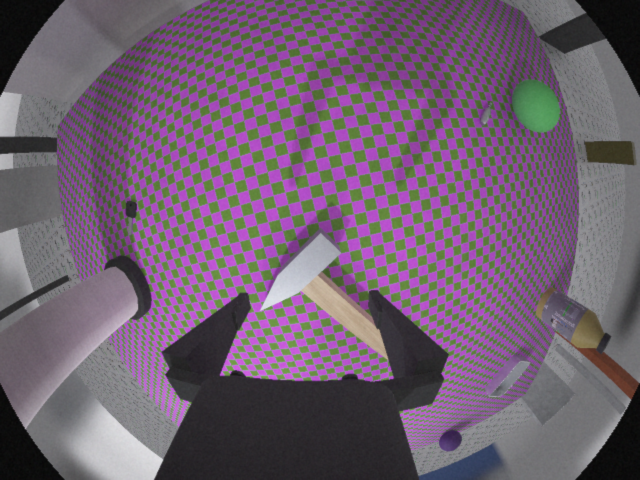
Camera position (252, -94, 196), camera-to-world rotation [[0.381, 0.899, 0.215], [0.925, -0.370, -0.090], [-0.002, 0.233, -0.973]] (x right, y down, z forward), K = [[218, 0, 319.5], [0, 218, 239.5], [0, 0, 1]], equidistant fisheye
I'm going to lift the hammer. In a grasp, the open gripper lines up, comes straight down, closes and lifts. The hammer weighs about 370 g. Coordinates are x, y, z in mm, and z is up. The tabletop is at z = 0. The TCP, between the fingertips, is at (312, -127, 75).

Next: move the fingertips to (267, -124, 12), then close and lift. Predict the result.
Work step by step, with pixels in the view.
Open fingertips: (251, 221) and (339, 217)
Their height above the table: 12 mm
Way in: clear.
Between the pads: nothing. They close 5 mm to the side of it.
Answer: The fingers miss it, and close on air.

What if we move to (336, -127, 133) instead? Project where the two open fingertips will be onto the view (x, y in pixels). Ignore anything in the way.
(244, 394) and (402, 390)

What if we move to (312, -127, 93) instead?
(241, 315) and (374, 313)

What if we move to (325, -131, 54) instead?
(261, 302) and (363, 300)

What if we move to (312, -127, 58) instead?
(256, 289) and (363, 287)

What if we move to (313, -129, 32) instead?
(262, 277) and (355, 275)

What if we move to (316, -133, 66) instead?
(249, 300) and (359, 299)

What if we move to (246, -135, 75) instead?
(194, 213) and (316, 205)

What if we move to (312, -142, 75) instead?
(232, 306) and (346, 307)
